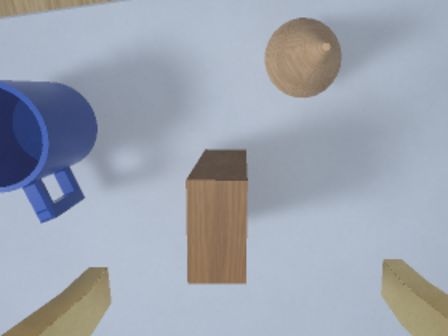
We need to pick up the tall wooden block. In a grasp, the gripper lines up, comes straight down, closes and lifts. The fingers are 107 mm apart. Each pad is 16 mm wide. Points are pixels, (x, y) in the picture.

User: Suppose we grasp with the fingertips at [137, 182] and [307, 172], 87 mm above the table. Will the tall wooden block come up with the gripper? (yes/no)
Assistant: yes
